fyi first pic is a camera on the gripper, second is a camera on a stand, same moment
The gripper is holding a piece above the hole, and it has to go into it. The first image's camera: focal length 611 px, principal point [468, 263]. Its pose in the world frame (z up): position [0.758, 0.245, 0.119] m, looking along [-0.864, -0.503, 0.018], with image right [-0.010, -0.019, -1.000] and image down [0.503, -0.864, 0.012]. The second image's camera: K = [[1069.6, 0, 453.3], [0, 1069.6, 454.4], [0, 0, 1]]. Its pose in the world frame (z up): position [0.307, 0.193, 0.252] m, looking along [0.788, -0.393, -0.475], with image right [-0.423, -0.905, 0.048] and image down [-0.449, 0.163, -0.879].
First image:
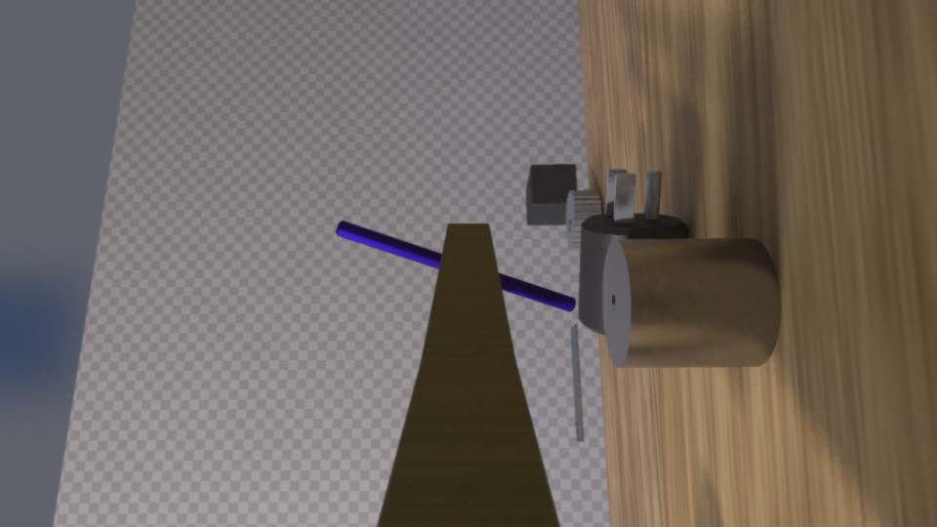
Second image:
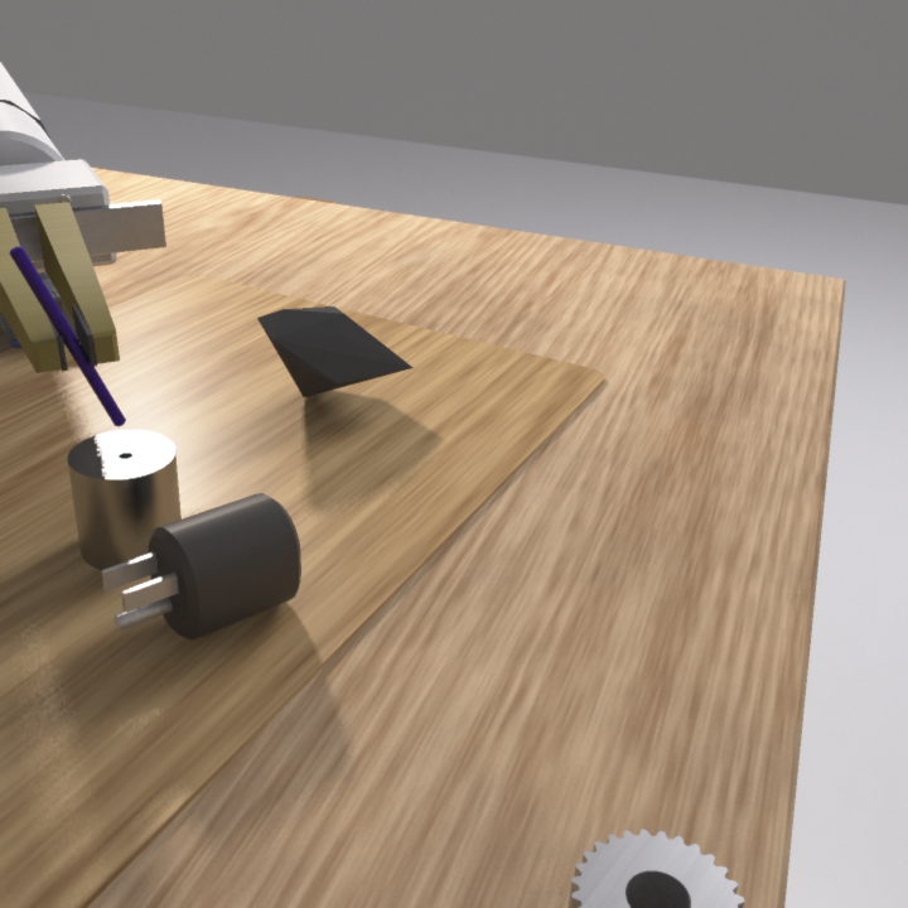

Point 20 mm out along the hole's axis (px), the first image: [538, 302]
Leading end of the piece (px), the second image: [121, 423]

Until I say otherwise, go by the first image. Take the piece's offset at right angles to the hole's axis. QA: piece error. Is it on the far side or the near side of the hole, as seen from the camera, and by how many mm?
Near side, 1 mm

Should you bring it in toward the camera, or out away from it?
Out away from it
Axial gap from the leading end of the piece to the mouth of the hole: 11 mm
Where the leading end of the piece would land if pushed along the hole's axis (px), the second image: [124, 453]
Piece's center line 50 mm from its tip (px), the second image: [40, 291]
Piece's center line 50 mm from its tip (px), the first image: [392, 245]

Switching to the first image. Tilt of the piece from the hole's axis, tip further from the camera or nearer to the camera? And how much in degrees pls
Further, 12°

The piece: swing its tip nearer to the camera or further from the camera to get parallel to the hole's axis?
Nearer

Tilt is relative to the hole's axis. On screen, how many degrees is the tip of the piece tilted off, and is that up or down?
18°, down

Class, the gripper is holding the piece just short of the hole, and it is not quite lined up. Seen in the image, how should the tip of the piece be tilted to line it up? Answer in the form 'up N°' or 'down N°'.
up 18°
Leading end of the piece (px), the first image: [573, 305]
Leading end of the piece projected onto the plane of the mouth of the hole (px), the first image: [614, 305]
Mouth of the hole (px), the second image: [125, 455]
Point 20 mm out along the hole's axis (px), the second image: [119, 399]
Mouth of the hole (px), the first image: [613, 301]
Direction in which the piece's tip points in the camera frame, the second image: [0.28, 0.75, 0.60]
